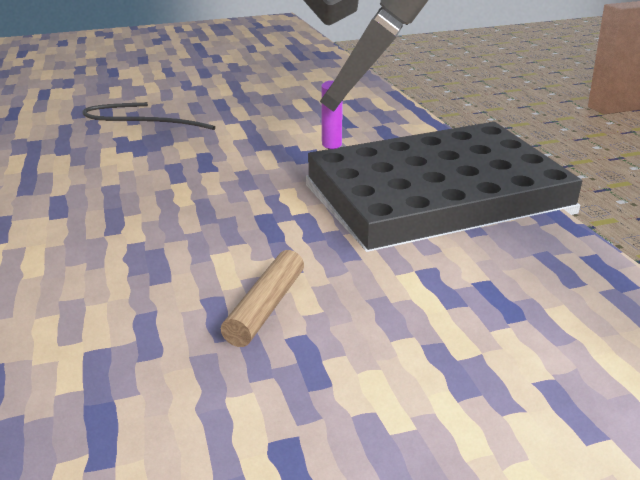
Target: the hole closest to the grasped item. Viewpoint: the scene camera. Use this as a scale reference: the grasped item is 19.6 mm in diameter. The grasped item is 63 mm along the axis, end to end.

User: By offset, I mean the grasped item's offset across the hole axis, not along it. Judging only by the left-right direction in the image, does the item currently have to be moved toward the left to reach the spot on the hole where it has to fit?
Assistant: No

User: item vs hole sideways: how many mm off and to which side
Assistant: 1 mm, left

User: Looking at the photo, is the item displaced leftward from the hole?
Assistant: Yes
